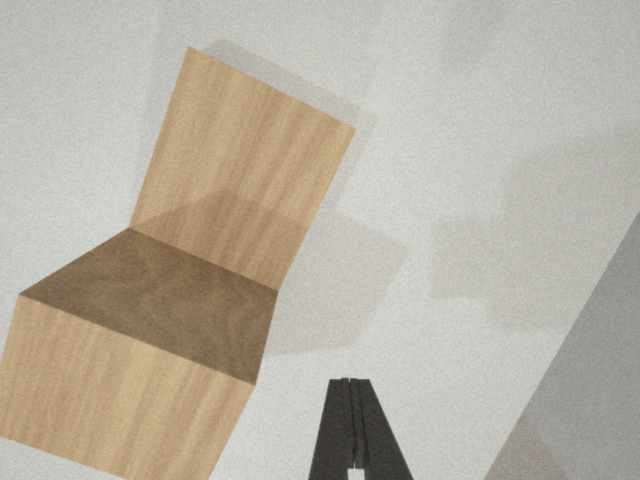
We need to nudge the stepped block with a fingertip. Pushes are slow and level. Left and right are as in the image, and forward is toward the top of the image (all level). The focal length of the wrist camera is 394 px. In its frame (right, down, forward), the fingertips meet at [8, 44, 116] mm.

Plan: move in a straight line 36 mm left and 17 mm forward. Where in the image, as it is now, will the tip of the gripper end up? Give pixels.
[221, 338]

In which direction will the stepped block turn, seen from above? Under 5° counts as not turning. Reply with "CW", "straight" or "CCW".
CCW

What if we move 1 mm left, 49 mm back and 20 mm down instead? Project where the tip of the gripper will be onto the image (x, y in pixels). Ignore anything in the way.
[341, 461]

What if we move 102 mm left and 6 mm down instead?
[20, 374]

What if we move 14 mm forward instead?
[349, 349]

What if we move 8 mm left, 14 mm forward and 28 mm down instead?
[320, 303]

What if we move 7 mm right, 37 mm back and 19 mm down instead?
[360, 436]

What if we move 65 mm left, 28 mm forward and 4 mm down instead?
[120, 298]
